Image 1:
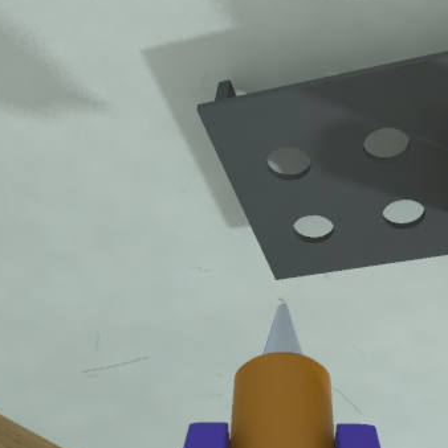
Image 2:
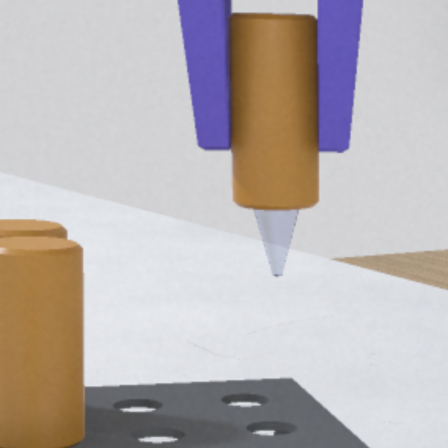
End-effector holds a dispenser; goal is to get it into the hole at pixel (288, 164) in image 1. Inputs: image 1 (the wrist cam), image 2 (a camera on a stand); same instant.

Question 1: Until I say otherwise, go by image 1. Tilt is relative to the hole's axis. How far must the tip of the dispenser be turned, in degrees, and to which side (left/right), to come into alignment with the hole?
2 degrees, right

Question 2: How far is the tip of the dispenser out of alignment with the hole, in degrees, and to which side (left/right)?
2 degrees, left

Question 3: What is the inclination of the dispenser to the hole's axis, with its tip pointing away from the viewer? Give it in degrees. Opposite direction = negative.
1

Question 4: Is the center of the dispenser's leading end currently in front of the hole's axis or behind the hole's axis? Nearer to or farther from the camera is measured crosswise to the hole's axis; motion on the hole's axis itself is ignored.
Behind

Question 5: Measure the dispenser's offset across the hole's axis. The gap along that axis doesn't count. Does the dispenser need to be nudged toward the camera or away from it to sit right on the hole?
Toward it
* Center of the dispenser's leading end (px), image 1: [282, 306]
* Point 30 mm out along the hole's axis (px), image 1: [283, 267]
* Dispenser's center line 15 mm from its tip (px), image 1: [282, 375]
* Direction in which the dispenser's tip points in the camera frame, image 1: [0.01, -0.57, 0.82]
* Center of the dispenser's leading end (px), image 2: [277, 275]
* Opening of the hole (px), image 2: [271, 428]
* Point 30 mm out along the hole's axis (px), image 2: [275, 287]
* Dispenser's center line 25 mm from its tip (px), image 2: [275, 158]
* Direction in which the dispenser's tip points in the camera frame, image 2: [-0.03, 0.97, 0.24]
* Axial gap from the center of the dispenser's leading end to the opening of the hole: 30 mm
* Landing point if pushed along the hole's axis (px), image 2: [274, 412]
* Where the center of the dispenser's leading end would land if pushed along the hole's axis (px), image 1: [287, 201]

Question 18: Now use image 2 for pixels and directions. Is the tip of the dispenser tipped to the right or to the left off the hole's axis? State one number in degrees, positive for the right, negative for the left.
2

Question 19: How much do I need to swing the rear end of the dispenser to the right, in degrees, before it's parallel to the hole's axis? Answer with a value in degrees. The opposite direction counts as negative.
2
